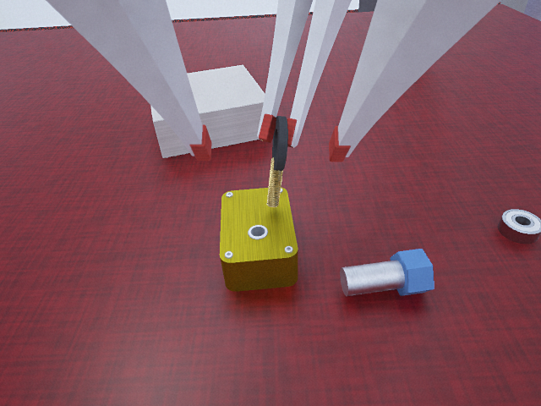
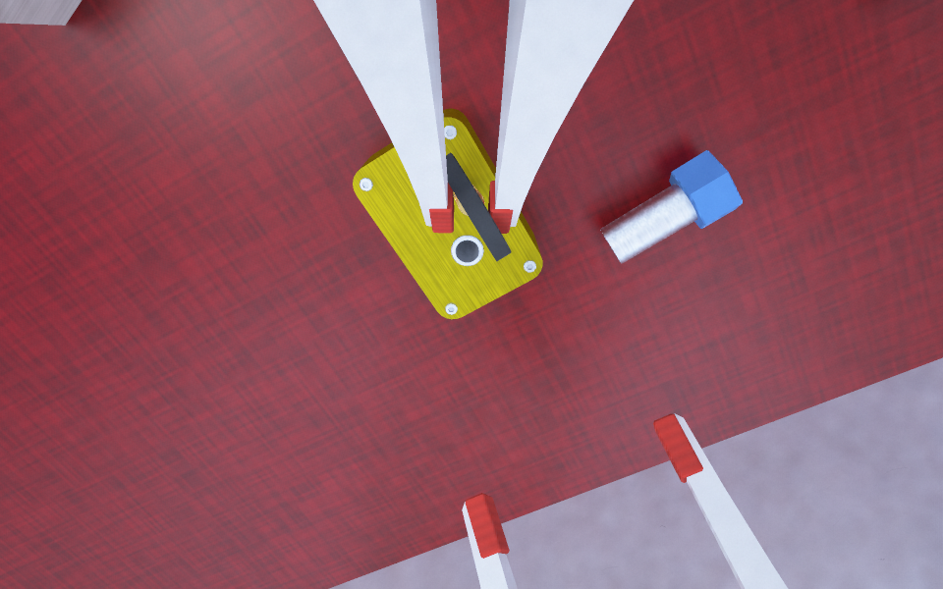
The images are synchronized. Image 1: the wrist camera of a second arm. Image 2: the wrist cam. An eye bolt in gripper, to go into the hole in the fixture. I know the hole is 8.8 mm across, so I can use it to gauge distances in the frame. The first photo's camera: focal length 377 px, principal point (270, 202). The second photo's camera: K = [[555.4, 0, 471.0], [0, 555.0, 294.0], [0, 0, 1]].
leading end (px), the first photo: (272, 204)
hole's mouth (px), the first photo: (257, 231)
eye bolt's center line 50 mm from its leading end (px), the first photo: (280, 132)
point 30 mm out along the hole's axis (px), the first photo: (254, 192)
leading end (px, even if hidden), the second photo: (463, 192)
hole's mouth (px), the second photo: (467, 251)
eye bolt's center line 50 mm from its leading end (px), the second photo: (476, 211)
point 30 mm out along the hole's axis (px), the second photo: (466, 283)
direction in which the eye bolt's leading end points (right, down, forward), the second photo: [-0.08, -0.27, 0.96]
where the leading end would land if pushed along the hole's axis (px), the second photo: (464, 189)
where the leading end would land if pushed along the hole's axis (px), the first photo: (272, 208)
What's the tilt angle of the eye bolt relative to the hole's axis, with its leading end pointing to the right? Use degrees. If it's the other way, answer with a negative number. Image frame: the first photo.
-8
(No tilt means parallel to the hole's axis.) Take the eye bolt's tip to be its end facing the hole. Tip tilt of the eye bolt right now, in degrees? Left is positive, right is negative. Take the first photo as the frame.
+8°
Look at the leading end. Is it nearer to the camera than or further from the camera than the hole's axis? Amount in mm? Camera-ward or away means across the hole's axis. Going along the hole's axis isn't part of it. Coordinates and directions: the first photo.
further, 20.6 mm
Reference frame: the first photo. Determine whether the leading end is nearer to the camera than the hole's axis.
no
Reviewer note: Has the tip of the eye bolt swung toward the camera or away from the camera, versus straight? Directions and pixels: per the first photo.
The tip has swung 5° toward the camera.
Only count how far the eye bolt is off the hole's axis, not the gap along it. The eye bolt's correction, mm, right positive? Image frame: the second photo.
2.0 mm
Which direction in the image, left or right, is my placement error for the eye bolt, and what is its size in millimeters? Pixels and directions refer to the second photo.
Left, 2.0 mm
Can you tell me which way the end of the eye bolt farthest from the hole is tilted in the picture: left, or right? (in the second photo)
Right
